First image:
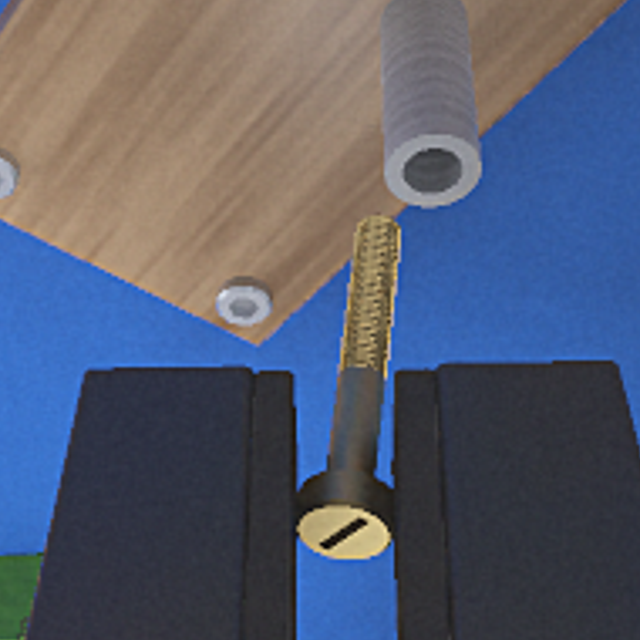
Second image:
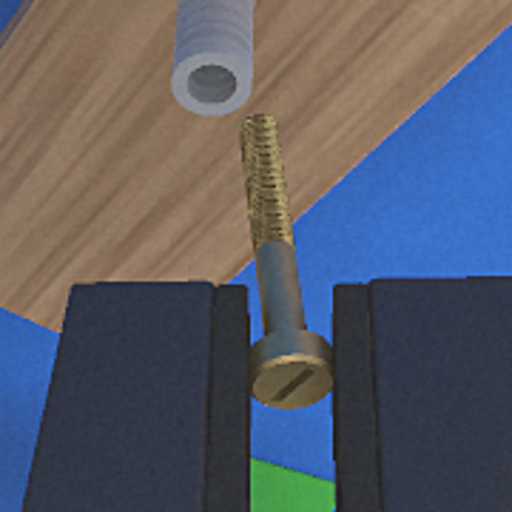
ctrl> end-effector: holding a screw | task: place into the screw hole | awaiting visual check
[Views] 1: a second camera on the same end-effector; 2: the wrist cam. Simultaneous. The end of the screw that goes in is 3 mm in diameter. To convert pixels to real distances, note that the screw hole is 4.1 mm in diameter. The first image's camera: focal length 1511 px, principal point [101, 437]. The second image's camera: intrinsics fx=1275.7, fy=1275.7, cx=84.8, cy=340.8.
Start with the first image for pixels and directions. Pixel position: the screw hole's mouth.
[432, 171]
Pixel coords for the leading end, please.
[379, 229]
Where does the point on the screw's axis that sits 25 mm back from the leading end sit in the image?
[343, 532]
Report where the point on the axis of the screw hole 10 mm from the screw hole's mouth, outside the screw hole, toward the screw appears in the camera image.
[439, 274]
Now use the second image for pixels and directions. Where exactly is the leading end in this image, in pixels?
[257, 127]
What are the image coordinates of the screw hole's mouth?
[211, 84]
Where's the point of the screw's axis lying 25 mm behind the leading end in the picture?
[292, 384]
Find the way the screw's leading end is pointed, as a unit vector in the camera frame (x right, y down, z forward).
[0.00, -0.77, 0.64]
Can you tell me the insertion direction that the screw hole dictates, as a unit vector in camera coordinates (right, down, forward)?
[0.09, -0.77, 0.63]
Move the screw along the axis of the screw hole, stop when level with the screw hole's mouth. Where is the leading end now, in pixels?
[258, 81]
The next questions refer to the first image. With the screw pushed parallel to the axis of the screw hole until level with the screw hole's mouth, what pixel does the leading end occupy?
[377, 175]
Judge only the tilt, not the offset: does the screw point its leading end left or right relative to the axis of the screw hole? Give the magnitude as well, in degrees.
Right, 6°
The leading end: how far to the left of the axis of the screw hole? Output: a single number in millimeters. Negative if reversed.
+4
